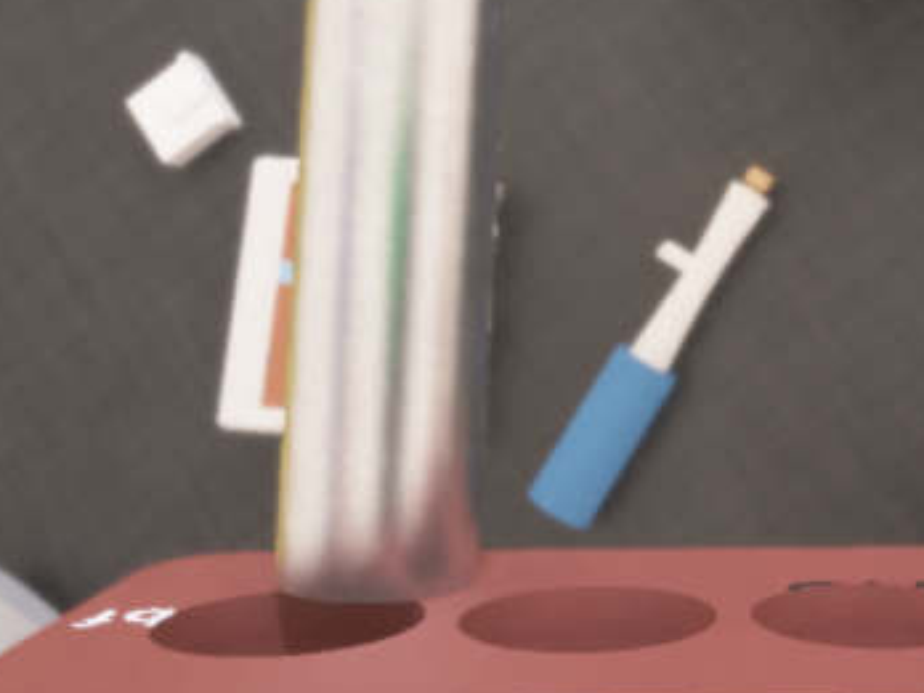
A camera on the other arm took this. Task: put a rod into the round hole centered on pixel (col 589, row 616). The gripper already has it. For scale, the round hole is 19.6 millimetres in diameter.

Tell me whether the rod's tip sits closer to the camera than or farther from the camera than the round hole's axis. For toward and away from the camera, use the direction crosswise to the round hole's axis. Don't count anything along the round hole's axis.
farther
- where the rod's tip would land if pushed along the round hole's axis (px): (377, 582)
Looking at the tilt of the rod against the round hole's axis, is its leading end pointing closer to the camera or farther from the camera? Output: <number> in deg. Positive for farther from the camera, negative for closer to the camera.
1.1
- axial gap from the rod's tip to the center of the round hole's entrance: 0 mm
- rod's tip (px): (378, 577)
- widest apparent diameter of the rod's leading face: 203 px
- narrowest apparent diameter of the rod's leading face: 48 px
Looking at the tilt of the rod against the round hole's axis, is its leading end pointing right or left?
left
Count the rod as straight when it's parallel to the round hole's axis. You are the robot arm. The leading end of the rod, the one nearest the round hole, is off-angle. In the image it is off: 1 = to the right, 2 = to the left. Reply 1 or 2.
2
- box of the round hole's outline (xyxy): [457, 586, 716, 653]
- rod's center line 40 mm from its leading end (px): (403, 99)
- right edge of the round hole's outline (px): (716, 610)
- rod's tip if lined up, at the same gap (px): (589, 610)
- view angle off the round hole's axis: 75.8°
